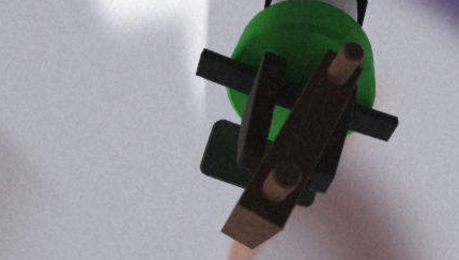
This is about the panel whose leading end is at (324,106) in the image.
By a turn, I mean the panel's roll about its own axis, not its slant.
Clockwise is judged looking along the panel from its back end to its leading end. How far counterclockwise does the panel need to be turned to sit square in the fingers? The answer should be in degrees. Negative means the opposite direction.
-13.1

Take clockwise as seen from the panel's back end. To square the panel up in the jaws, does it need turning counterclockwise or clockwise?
clockwise
